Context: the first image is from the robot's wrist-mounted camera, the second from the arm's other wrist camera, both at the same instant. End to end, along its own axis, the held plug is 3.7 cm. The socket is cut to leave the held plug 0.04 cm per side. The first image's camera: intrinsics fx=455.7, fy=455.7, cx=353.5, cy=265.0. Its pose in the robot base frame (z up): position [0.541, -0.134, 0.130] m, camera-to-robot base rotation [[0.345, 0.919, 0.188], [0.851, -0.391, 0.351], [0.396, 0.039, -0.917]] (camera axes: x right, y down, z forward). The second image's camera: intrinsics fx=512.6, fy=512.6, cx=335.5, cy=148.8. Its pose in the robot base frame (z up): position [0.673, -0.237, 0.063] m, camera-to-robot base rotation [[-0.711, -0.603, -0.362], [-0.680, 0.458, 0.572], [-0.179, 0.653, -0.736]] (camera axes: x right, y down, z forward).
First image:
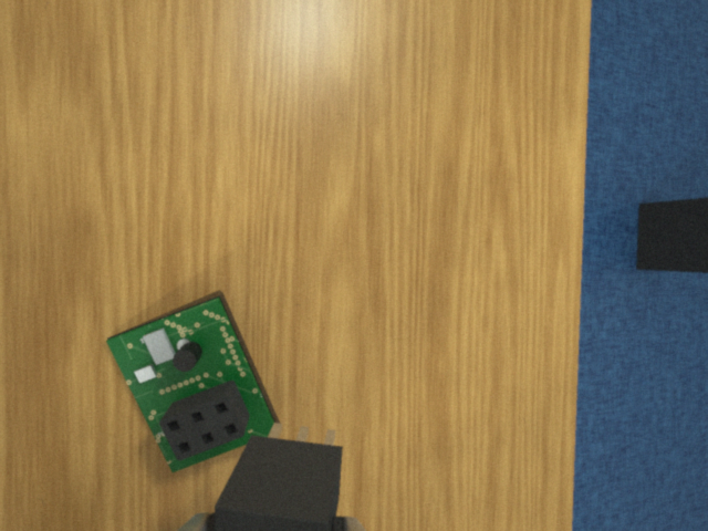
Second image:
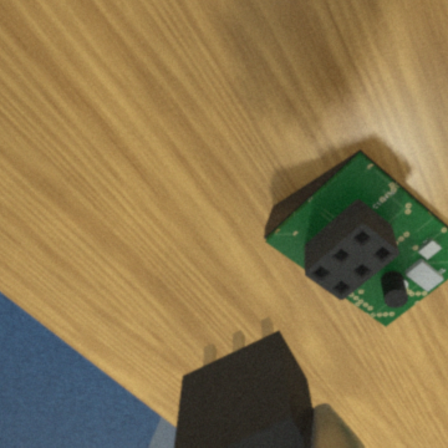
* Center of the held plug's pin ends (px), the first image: (304, 441)
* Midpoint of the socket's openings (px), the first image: (202, 428)
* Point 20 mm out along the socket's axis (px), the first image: (184, 466)
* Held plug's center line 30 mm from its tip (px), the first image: (278, 521)
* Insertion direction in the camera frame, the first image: [-0.08, -0.17, 0.98]
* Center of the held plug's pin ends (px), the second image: (245, 346)
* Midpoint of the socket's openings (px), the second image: (351, 263)
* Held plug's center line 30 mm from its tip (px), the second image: (249, 442)
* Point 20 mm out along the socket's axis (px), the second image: (359, 318)
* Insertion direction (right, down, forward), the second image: [-0.06, -0.46, 0.89]
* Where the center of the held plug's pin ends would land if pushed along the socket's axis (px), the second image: (249, 310)
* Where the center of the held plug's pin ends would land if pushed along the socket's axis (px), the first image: (305, 420)

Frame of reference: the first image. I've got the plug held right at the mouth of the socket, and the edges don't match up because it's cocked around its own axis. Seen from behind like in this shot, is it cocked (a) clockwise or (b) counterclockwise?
a

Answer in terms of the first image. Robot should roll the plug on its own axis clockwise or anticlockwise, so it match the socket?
anticlockwise

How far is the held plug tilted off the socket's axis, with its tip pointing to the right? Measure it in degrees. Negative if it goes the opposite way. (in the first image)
9

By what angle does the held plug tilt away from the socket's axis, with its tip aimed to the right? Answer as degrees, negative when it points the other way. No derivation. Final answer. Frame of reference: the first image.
9

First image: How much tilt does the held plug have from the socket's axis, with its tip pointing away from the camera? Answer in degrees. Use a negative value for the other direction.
-7

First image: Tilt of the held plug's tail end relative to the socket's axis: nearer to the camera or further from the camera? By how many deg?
Further, 7°

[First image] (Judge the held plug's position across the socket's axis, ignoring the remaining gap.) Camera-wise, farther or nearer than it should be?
Nearer

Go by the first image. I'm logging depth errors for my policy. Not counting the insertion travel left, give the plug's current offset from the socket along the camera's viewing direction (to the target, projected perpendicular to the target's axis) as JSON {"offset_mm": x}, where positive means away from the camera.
{"offset_mm": -10.3}

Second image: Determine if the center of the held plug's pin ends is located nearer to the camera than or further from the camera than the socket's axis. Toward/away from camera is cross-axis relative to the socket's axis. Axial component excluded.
Further

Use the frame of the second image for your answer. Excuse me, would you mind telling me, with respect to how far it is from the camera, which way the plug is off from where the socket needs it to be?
Too far from the camera
